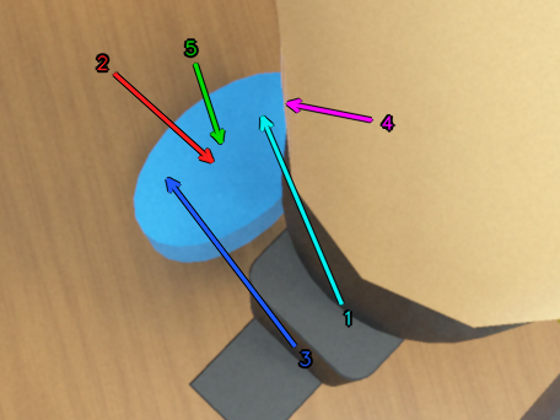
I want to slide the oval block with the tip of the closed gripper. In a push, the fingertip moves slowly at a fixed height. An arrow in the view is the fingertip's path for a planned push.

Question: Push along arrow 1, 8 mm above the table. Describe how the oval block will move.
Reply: It slides, and turns counterclockwise by about 40° (seen from above).
